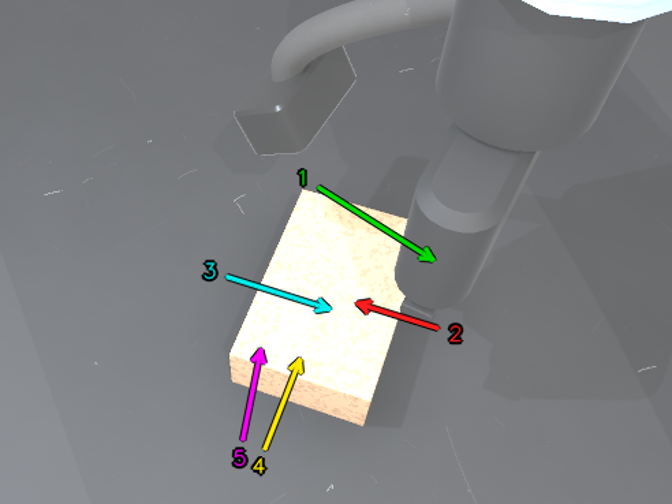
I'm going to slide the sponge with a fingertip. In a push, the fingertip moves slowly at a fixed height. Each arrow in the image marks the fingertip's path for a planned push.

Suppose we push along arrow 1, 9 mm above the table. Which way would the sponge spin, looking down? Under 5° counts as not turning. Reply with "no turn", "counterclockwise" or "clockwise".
clockwise

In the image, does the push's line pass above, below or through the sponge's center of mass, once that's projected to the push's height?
Above it

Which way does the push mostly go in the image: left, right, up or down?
right

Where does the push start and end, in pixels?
From (319, 187) to (432, 259)
